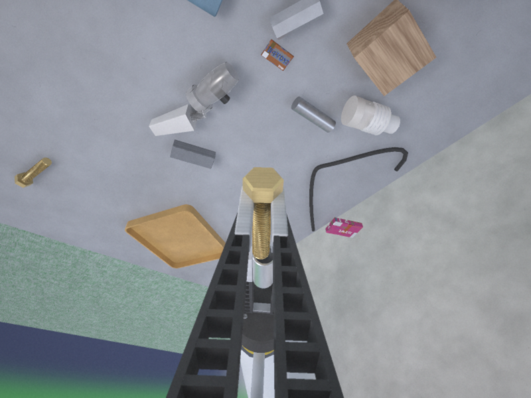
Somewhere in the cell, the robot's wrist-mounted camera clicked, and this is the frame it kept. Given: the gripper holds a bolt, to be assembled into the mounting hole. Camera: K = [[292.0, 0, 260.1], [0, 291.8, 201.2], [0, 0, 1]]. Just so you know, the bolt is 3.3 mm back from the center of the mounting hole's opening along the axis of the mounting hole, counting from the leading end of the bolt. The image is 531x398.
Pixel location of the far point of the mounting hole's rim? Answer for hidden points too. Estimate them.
[265, 245]
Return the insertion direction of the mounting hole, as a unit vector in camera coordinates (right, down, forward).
[-0.01, 0.60, 0.80]
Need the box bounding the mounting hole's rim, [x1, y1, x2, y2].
[254, 245, 274, 263]
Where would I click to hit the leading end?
[260, 252]
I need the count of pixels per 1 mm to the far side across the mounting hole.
1.3
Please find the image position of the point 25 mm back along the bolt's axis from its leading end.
[261, 229]
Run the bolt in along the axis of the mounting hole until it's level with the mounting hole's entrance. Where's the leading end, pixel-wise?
[260, 254]
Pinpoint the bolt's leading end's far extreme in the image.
[261, 245]
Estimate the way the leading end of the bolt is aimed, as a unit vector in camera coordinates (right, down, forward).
[-0.02, 0.70, 0.72]
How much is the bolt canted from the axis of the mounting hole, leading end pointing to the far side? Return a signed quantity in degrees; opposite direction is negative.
-8
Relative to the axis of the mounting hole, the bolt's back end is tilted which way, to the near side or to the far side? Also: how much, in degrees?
Far side, 8 degrees
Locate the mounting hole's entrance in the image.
[264, 254]
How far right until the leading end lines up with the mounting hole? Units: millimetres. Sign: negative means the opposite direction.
2.7
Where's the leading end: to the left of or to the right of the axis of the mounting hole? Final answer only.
Left
